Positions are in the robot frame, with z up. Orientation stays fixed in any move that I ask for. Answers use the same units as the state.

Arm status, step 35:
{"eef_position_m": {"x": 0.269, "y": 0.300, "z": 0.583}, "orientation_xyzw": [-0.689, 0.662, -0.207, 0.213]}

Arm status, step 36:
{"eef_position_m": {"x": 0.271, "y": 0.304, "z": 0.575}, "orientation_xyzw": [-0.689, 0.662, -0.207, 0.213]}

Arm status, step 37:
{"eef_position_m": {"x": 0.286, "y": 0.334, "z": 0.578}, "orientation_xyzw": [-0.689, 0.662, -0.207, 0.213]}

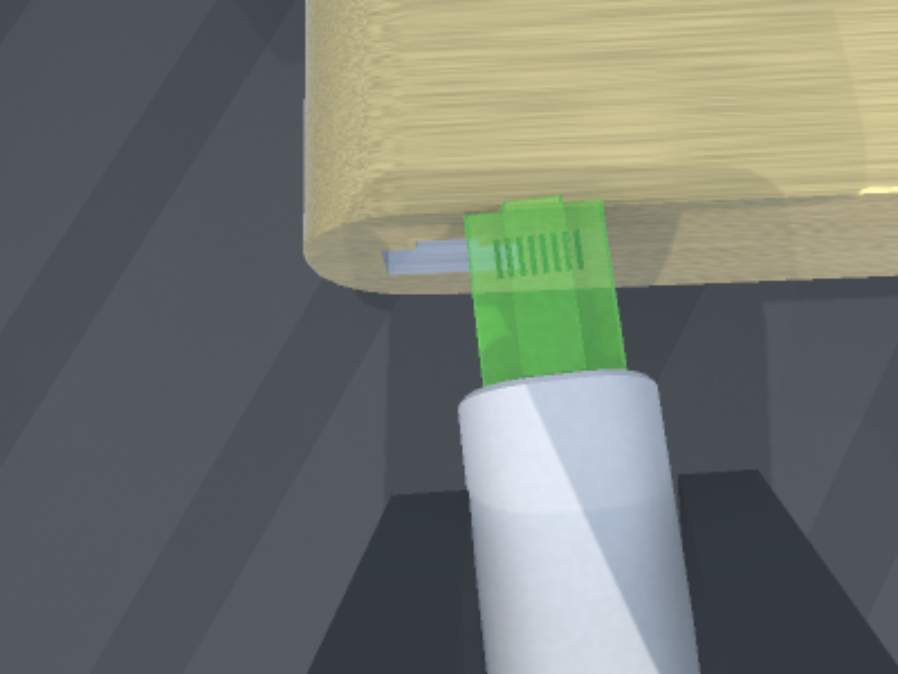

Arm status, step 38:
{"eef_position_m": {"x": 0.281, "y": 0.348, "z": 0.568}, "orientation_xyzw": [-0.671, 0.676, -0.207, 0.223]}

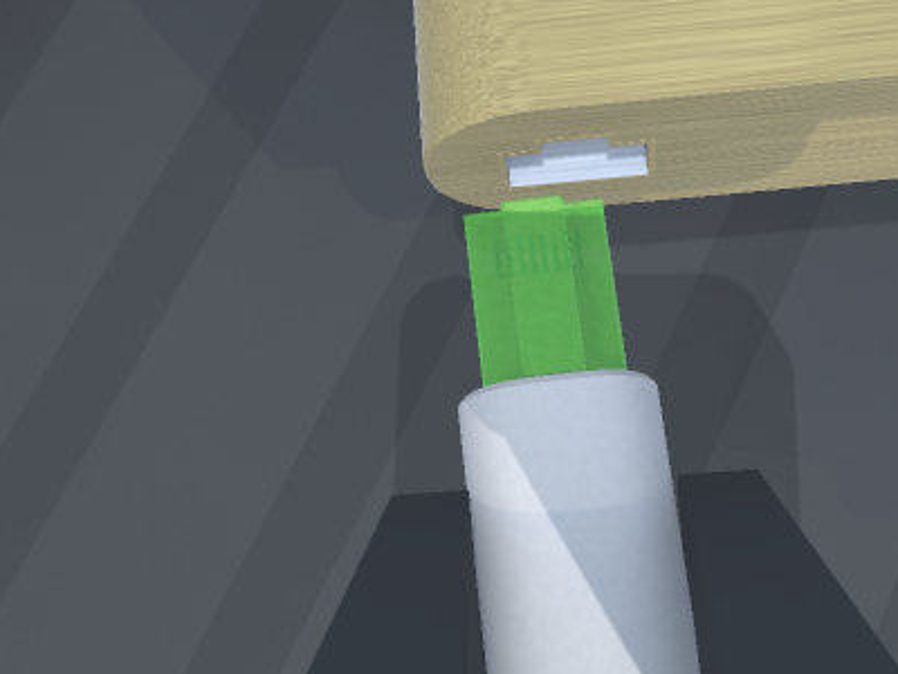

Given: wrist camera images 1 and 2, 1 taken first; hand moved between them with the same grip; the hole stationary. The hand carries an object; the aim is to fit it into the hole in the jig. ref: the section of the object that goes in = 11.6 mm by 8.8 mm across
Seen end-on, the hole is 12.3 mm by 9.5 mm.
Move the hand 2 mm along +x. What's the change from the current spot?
{"x": 0.002, "y": 0.000, "z": 0.000}

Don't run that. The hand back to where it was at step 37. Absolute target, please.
{"x": 0.286, "y": 0.334, "z": 0.578}
